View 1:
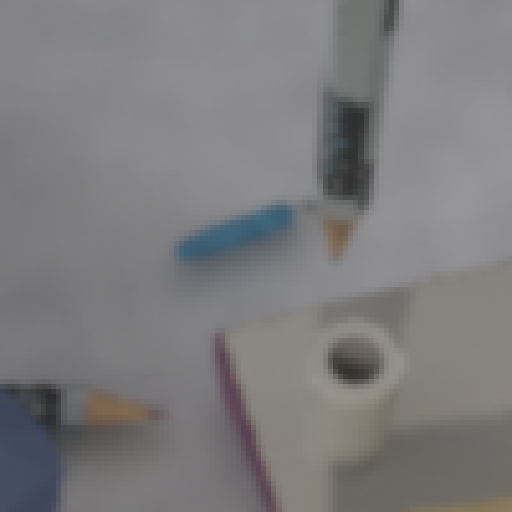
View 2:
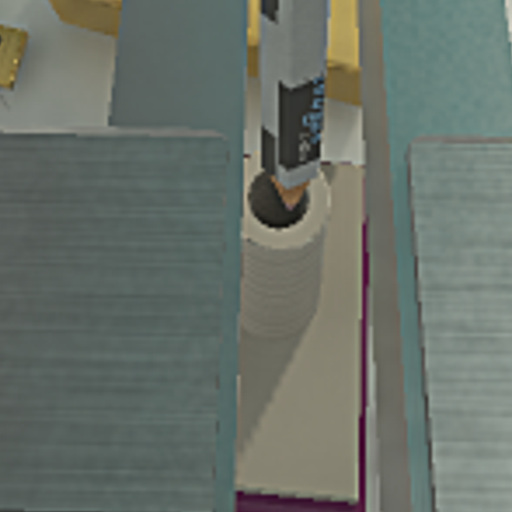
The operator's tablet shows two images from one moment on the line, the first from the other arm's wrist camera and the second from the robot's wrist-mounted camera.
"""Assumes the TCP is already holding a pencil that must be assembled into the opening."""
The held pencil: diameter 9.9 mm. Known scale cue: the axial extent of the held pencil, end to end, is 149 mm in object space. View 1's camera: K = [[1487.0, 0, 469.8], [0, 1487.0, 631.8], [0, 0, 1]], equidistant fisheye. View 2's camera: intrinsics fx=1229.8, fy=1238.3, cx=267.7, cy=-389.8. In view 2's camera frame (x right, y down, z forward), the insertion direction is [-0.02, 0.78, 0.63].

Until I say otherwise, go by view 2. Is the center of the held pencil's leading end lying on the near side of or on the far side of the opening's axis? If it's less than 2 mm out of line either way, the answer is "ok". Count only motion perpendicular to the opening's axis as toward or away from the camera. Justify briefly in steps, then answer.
View 2: leading end at x=290, y=207, opening at x=278, y=197
View 1: leading end at x=334, y=261, opening at x=355, y=360
Let g be the gap along the axis, d the offset away from view 2's camera, and s the offset to the right in view 2
s ≈ 2.1 mm
In view 2 it looks -1.3 mm out along the axis: 0.43 g + 0.9 d - 0.01 s = -1.3
In view 1 it looks 17.3 mm out along the axis: 0.47 g - 0.79 d - 0.4 s = 17.3
Solving: g = 20.1 mm, d = -11.0 mm
So: near side
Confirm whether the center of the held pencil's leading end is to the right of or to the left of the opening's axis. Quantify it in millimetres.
2.1 mm right
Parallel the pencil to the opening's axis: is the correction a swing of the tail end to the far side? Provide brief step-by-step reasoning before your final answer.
If it were straight, the pencil would be seen about 25° from end-on
It's seen about 22° from end-on
Its tail end leans 25 - 22 = 3° to the near side, so its leading end points to the far side
So: yes
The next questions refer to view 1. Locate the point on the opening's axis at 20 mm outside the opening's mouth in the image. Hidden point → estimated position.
x=364, y=309
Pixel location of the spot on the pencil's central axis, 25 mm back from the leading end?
x=344, y=177
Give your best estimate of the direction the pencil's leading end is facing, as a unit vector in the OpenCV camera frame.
[-0.14, 0.36, 0.92]
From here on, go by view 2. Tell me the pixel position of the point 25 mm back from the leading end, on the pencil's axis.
x=292, y=136
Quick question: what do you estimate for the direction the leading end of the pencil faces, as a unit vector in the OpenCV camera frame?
[0.00, 0.73, 0.68]
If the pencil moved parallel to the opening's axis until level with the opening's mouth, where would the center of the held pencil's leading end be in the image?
x=286, y=263
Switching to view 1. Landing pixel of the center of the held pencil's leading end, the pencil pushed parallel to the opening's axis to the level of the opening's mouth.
x=327, y=314
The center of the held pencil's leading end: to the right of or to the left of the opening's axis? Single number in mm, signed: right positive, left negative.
-6.7
